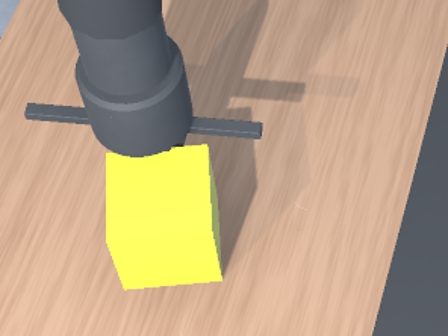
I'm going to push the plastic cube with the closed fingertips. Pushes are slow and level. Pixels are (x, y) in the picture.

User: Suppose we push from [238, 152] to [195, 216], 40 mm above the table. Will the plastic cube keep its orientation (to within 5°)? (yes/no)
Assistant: no
